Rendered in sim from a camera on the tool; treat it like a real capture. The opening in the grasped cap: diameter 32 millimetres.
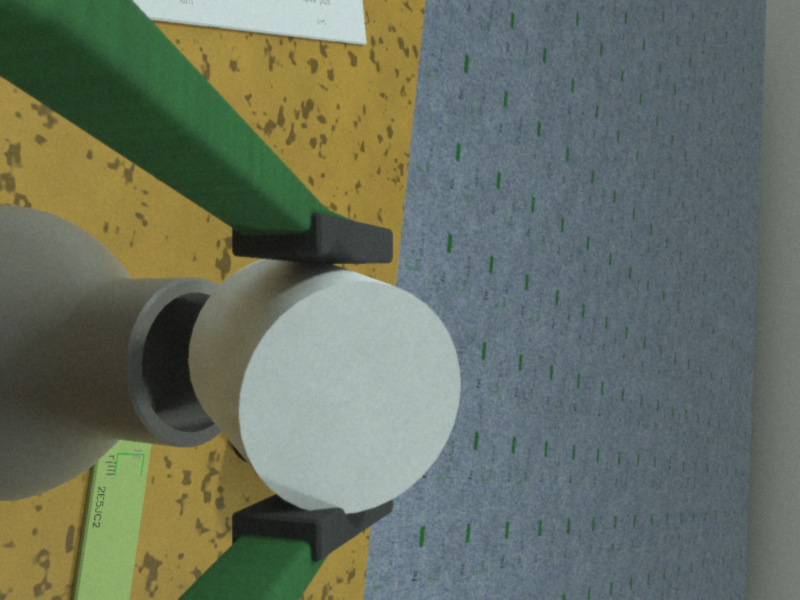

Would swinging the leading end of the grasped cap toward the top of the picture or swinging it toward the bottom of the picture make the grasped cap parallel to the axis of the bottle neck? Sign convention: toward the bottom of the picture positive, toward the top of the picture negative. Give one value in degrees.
12.2
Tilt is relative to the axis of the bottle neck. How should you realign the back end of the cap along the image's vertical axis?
Tilt it up
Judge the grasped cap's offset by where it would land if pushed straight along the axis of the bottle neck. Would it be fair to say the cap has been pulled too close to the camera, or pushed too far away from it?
pushed
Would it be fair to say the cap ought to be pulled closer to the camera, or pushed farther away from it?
pulled
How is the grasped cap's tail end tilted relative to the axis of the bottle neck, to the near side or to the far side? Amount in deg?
30.7 degrees to the near side
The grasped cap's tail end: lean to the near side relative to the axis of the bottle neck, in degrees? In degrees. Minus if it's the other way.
30.7
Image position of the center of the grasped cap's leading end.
[286, 352]
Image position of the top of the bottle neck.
[196, 362]
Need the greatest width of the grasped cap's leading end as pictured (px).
197
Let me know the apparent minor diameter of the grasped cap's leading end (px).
180
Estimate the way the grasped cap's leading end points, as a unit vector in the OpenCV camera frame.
[-0.43, -0.17, 0.89]
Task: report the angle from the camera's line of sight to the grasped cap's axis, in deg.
22.7
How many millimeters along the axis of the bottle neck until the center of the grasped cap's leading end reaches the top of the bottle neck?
16.9 mm
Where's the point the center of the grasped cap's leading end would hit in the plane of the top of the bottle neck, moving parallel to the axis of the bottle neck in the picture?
[216, 349]
